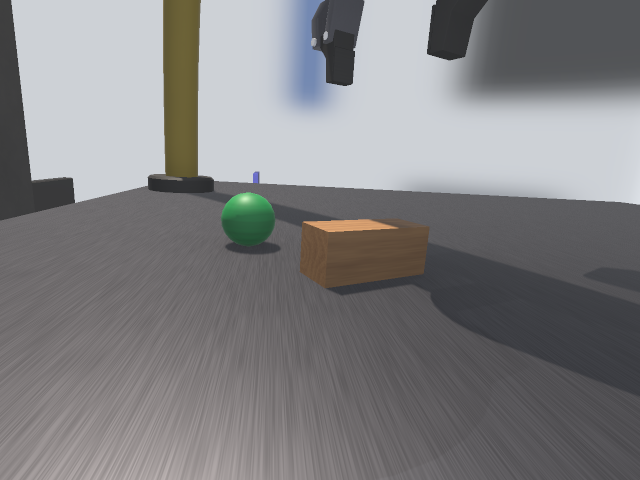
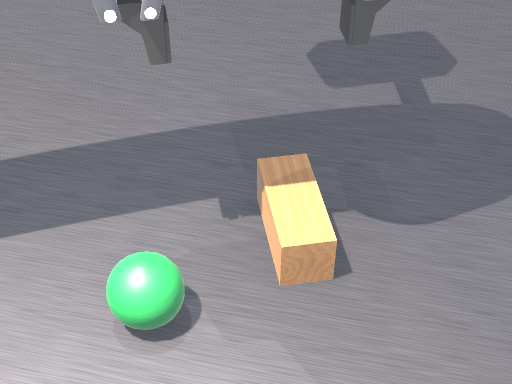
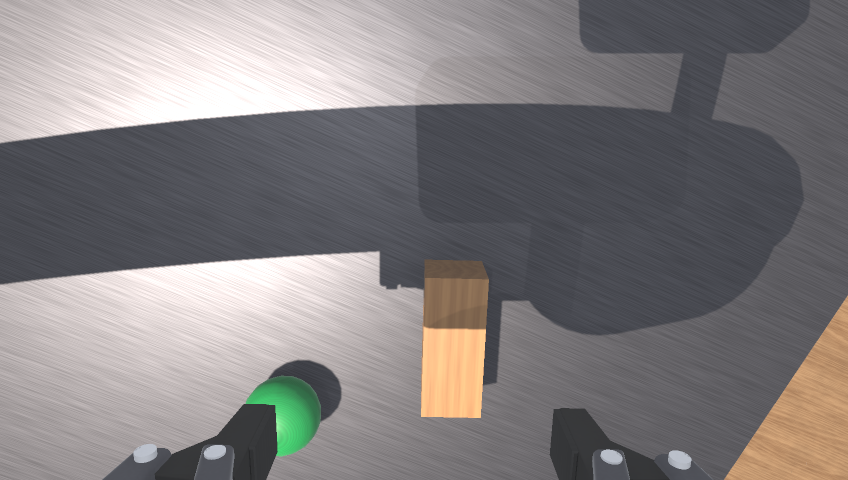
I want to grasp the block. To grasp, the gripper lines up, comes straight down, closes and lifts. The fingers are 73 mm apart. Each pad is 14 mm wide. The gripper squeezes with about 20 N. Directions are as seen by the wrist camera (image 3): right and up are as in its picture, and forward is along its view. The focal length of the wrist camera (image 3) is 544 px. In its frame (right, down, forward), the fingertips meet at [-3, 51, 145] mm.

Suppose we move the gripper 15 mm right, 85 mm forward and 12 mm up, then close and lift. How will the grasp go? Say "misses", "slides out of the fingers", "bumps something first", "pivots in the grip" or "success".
success

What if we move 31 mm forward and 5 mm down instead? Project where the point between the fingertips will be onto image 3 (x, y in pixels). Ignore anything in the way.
[416, 410]

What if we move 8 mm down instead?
[414, 458]
